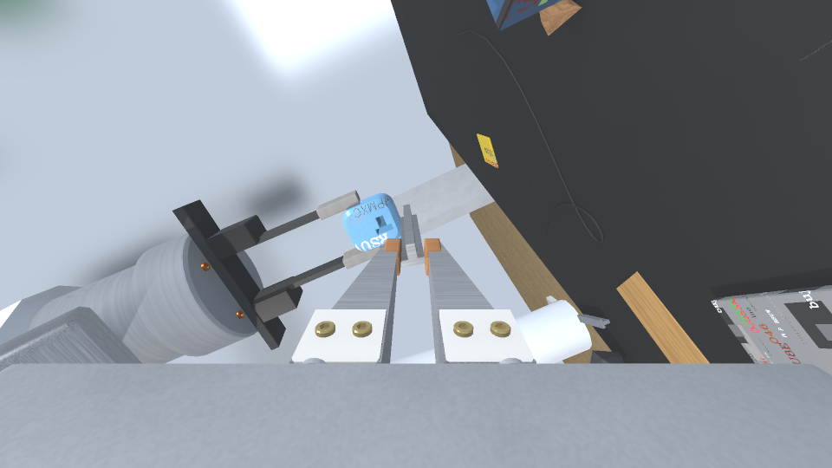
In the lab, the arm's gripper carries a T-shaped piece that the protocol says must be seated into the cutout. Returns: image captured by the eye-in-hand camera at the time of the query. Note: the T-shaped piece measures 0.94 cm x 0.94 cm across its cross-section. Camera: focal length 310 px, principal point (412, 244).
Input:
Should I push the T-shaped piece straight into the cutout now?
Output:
No. Twist the T-shaped piece 11 degrees counterclockwise, as seen from its rear end. Move the T-shaped piece 14.4 mm left and 7.9 mm farther from the camera. Then guide it straight in.

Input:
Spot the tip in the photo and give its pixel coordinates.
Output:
(407, 212)

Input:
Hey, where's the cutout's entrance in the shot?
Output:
(382, 224)

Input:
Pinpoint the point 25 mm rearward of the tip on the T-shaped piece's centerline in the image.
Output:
(409, 226)

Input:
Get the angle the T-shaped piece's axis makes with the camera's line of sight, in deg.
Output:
16

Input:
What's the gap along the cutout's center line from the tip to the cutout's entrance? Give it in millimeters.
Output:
0.1 mm

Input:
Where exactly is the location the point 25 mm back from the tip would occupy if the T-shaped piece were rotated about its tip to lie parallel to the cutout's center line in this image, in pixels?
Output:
(409, 226)

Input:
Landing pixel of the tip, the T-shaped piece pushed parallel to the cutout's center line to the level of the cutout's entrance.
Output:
(407, 212)
